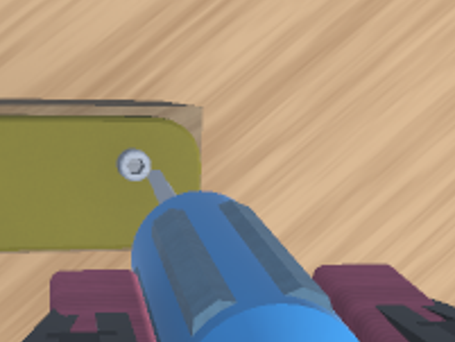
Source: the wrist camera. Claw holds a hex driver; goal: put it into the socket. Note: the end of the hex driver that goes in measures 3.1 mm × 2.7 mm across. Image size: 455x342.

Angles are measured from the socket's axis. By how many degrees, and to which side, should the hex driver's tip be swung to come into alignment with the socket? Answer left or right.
5 degrees, left

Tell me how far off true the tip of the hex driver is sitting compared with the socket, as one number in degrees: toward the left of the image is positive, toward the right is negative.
-5°

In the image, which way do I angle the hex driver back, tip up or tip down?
Tip down

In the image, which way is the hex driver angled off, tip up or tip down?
Tip up
